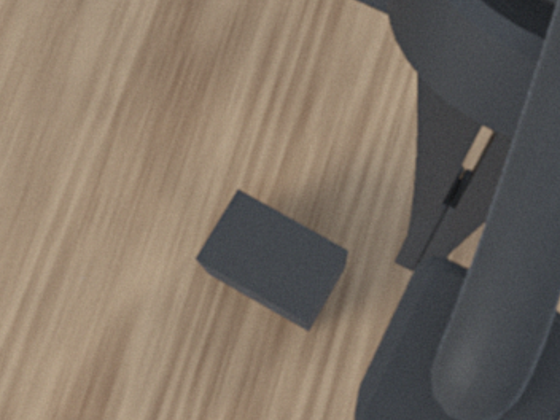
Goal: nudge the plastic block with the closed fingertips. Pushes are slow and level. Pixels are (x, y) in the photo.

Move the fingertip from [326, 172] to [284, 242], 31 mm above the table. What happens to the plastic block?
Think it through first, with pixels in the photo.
In the photo, it goes mostly down.
The center of mass is at [274, 263].
The push's line passes through the center of mass.
Pushing down, through the center of mass, slides it with almost no turn.
Answer: It slides along with almost no turn.
